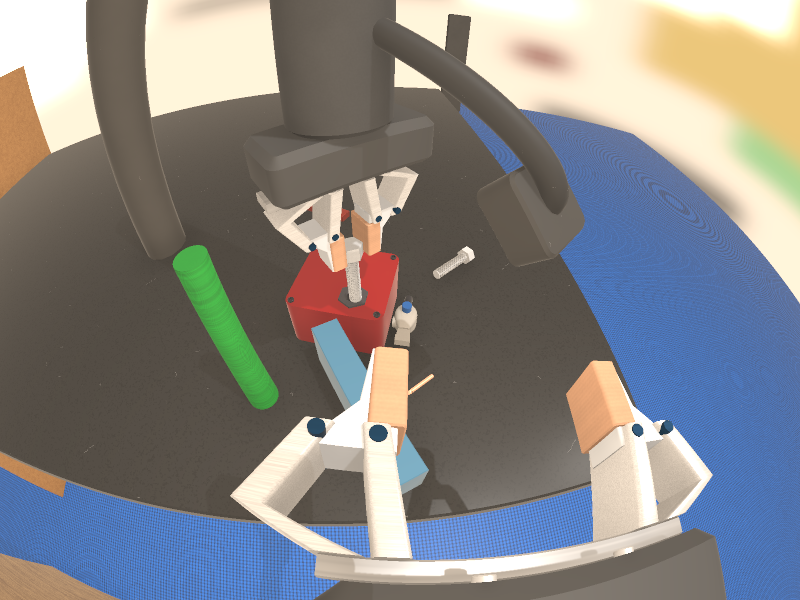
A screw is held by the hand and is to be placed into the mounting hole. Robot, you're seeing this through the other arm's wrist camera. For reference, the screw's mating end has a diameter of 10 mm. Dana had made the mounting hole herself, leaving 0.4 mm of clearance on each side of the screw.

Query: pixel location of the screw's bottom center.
(355, 298)
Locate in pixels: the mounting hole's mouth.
(353, 295)
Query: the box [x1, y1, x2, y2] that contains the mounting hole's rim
[346, 290, 359, 300]
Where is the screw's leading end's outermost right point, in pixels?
(361, 297)
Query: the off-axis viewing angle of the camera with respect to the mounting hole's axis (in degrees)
43°
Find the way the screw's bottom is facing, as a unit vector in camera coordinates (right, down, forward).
[-0.02, 0.65, 0.76]
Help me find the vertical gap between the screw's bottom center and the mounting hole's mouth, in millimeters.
0.8 mm
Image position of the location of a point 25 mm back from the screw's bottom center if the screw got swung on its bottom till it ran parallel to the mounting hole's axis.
(354, 274)
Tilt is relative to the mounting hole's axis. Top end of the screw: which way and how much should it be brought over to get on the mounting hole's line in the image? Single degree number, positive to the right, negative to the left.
2°
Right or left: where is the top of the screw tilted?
left
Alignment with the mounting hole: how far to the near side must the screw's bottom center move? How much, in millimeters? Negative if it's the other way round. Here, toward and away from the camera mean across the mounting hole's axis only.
-3.8
